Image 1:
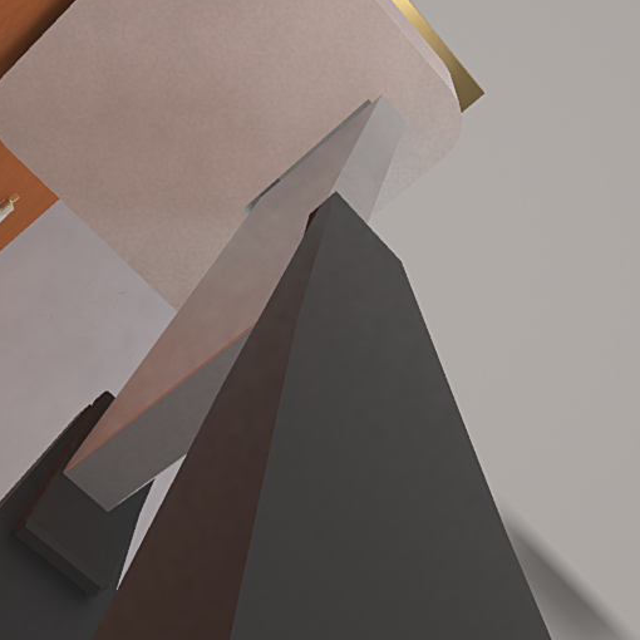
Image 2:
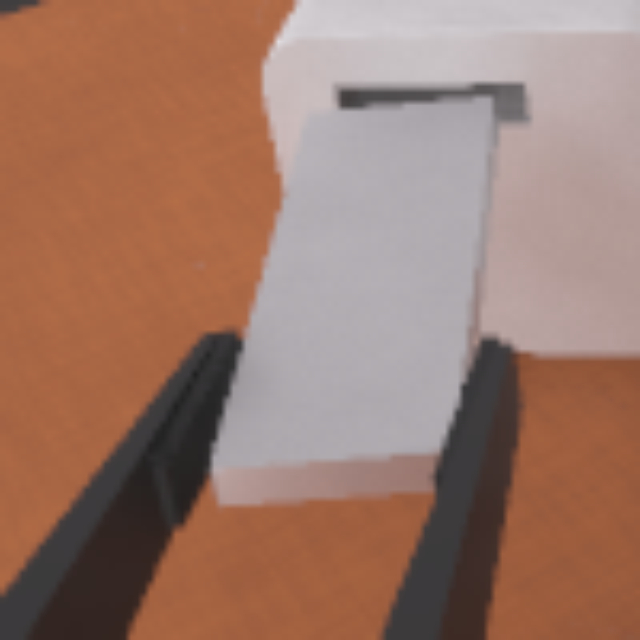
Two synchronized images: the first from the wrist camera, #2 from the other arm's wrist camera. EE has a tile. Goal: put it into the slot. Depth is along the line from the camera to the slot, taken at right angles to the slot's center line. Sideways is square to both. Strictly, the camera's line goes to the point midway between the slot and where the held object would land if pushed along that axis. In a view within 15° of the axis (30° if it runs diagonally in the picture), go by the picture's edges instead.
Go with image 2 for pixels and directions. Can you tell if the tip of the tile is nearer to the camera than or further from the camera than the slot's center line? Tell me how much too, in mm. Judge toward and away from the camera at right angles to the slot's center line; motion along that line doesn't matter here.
further, 2.2 mm
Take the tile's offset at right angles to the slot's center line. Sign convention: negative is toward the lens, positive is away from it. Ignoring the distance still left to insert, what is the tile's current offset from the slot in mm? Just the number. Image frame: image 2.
2.2
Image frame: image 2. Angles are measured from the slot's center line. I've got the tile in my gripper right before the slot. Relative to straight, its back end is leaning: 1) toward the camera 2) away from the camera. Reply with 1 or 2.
1
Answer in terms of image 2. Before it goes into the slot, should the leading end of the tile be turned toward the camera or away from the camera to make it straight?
toward
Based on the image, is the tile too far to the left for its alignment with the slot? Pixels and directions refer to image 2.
Yes
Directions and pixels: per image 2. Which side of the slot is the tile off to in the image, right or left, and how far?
Left, 3.5 mm
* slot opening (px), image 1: [317, 171]
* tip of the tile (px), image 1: [331, 160]
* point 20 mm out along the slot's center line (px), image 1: [306, 203]
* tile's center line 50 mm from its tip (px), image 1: [259, 284]
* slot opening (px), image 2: [432, 106]
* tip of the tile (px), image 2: [403, 120]
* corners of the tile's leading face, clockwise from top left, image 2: [307, 111], [494, 95], [499, 128], [313, 145]
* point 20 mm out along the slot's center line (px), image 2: [403, 176]
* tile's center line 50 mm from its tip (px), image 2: [365, 321]
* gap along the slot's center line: 3.5 mm
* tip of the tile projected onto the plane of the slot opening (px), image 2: [408, 108]
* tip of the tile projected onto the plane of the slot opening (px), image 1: [332, 156]
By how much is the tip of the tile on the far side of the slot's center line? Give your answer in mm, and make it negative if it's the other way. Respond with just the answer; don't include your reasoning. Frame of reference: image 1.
-3.7
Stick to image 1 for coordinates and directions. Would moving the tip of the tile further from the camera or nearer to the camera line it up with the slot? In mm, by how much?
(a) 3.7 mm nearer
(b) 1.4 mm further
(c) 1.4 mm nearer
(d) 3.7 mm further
d
